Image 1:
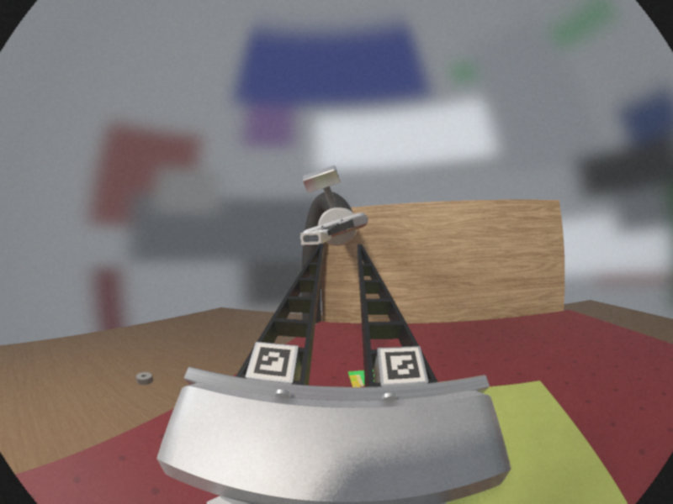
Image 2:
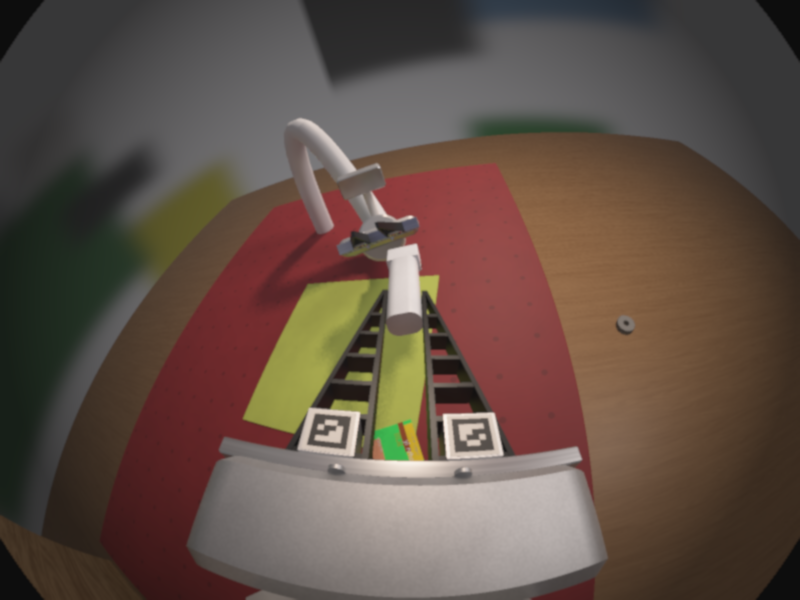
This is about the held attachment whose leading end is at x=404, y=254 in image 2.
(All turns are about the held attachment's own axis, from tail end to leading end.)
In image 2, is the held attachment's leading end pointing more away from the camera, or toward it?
Away
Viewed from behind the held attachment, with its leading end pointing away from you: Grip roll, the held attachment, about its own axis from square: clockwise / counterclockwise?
Counterclockwise
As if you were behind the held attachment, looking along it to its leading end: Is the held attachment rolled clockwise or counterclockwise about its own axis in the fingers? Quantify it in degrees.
Counterclockwise, 15°
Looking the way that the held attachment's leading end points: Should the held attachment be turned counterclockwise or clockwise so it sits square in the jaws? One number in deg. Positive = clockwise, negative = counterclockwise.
15
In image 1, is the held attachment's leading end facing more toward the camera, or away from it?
Toward
